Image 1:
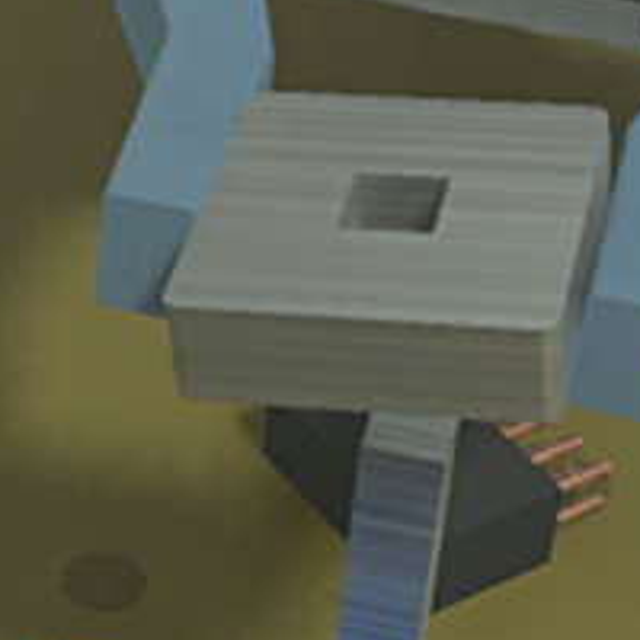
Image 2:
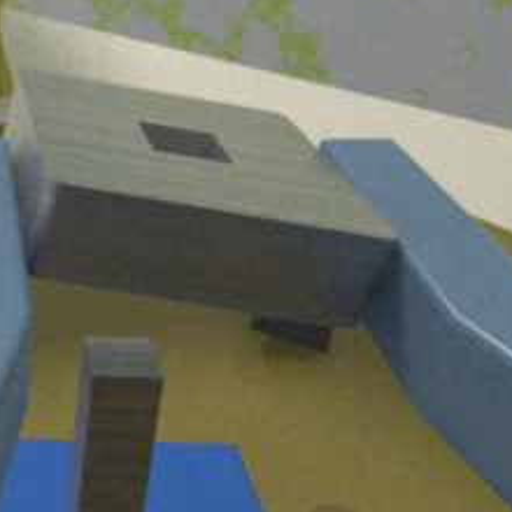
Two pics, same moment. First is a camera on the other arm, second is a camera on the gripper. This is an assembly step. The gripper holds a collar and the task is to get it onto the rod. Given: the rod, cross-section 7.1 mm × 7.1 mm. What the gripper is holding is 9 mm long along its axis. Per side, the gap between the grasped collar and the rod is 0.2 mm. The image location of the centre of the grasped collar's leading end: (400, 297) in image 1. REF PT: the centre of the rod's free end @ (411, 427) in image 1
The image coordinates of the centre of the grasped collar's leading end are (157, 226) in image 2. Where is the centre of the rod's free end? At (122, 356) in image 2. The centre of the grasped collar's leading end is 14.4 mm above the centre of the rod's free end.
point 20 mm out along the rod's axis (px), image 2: (145, 180)

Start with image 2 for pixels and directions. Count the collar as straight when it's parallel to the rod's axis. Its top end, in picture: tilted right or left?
right
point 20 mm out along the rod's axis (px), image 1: (438, 233)
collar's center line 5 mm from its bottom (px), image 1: (396, 245)
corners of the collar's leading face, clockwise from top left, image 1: (260, 182), (612, 200), (561, 428), (172, 400)
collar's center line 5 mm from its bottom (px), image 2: (172, 180)
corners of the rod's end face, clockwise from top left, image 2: (83, 336), (150, 338), (164, 377), (92, 376)

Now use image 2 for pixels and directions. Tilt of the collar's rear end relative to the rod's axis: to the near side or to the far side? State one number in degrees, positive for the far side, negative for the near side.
3

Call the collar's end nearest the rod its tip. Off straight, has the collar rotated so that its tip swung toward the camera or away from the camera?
Toward the camera
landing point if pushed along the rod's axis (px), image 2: (140, 348)
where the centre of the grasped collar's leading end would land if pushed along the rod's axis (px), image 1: (382, 434)

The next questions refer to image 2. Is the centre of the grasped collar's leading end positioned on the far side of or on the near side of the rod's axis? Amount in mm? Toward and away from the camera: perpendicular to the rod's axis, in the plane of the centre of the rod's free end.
2.1 mm to the far side
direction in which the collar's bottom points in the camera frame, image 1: [0.08, 0.78, 0.62]
